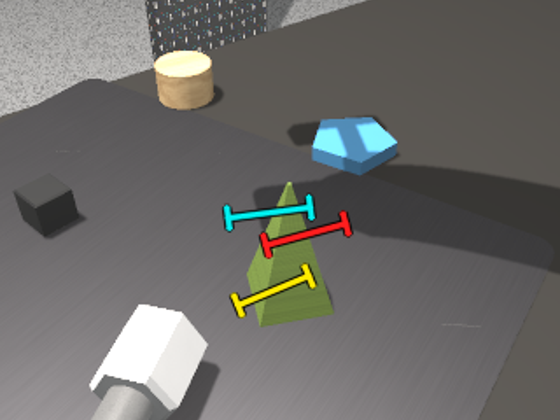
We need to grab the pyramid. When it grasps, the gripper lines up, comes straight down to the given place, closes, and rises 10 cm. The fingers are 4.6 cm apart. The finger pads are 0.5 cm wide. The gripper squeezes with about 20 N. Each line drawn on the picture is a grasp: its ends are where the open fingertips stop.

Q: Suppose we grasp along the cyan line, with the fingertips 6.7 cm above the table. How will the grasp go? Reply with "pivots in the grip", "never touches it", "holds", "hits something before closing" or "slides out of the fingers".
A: holds
